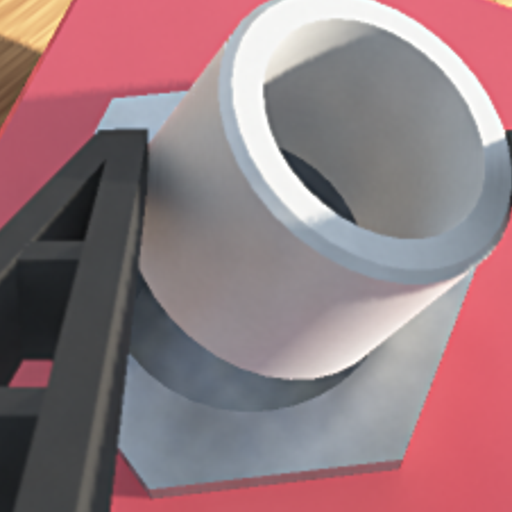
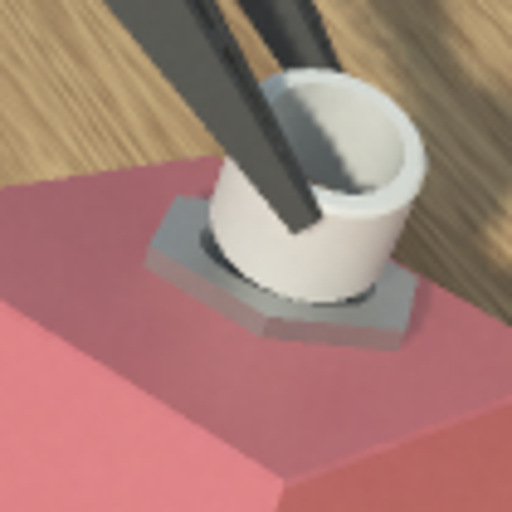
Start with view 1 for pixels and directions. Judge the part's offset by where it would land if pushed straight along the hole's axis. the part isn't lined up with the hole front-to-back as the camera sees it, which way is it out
back, away from the camera

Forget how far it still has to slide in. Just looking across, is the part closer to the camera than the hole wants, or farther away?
farther away

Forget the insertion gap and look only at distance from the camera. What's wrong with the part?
Too far from the camera.

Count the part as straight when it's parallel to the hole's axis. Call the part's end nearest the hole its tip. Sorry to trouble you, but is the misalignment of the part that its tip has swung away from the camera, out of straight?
No

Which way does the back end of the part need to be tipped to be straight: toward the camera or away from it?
The back end needs to be tipped toward the camera.

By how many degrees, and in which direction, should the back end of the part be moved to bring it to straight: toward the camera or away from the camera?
8°, toward the camera

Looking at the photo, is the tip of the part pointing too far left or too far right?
It's pointing too far left.

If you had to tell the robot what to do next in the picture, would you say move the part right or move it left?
I'd say move it left.
